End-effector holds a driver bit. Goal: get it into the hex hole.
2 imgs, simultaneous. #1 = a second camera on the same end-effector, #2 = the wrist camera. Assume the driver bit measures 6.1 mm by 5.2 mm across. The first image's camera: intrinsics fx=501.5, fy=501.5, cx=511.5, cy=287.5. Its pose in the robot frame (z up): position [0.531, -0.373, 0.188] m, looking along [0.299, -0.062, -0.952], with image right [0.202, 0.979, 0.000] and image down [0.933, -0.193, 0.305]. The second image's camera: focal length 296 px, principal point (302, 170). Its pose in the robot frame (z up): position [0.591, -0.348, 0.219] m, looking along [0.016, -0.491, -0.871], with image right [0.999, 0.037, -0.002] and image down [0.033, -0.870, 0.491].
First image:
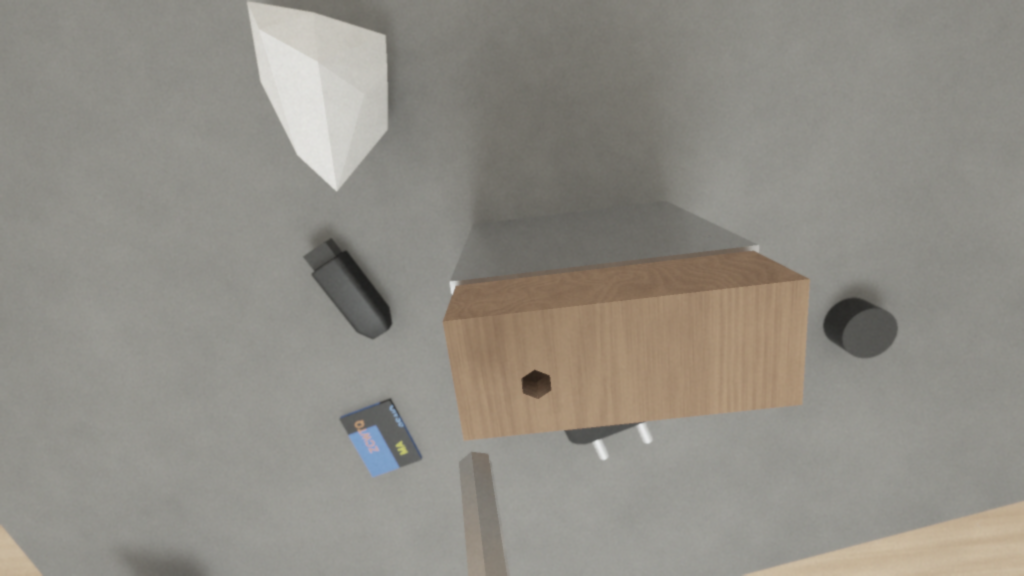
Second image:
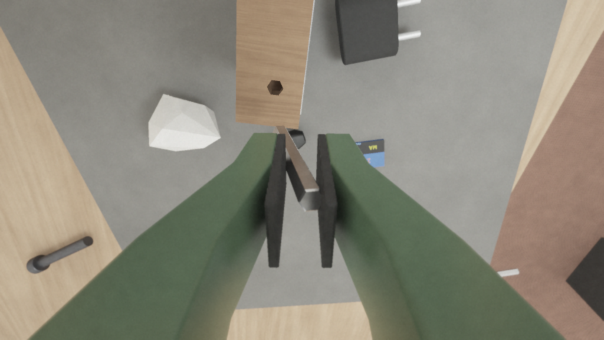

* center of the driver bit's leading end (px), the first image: (475, 462)
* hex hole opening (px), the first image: (536, 384)
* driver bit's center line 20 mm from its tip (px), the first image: (488, 571)
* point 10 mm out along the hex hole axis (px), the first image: (538, 411)
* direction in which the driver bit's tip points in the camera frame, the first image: [-0.16, -0.45, 0.88]
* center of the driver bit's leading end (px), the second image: (280, 132)
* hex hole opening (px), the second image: (275, 87)
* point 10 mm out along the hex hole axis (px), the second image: (273, 94)
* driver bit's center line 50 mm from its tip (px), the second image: (307, 191)
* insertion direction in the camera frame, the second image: [0.00, -0.49, 0.87]
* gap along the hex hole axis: 17.4 mm
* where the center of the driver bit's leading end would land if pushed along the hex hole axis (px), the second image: (282, 116)
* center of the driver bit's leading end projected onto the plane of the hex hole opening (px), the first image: (481, 408)
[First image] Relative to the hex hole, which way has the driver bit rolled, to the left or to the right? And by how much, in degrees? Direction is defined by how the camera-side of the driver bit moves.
left, 6 degrees
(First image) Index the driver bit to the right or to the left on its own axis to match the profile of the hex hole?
right
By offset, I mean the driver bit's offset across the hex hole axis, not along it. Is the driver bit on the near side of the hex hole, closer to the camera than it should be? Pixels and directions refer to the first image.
No
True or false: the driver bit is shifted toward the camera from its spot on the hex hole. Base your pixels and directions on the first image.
False
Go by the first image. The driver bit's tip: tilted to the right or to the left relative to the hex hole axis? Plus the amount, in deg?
left, 9 degrees
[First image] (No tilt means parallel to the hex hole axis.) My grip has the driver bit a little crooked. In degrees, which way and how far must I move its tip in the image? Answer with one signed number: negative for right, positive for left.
-9°
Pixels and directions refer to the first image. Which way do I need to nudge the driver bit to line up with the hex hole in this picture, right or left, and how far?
Right, 11.2 mm
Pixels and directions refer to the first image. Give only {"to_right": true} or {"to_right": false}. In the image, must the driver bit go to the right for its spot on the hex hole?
{"to_right": true}
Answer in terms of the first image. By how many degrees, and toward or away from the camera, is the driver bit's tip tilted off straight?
9 degrees, toward the camera.
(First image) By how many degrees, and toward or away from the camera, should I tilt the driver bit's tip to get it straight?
9 degrees, away from the camera.
